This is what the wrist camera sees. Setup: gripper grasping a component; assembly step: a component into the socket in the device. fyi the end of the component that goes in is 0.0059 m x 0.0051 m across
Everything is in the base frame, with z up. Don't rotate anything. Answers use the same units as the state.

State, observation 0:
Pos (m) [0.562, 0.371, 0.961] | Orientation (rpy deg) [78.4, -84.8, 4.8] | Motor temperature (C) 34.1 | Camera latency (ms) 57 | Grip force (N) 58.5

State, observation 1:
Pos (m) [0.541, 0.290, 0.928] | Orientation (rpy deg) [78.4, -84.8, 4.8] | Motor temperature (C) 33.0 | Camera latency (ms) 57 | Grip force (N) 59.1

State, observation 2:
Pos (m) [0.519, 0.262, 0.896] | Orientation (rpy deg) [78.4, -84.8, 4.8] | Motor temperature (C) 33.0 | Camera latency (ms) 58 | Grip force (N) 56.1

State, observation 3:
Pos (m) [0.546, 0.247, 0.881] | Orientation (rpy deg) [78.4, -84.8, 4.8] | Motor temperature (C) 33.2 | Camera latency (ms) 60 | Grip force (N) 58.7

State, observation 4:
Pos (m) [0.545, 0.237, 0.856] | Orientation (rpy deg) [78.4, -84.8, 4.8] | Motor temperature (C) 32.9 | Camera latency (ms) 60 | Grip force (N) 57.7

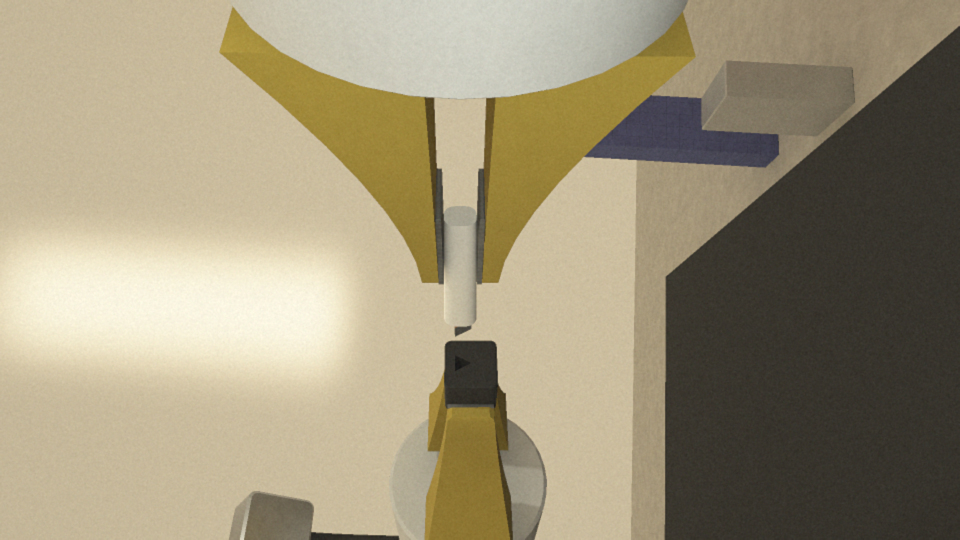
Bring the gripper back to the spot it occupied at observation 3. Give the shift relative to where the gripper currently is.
[0.001, 0.010, 0.025]

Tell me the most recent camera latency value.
60 ms

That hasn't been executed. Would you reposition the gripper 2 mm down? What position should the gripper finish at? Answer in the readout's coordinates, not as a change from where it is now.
[0.545, 0.237, 0.854]
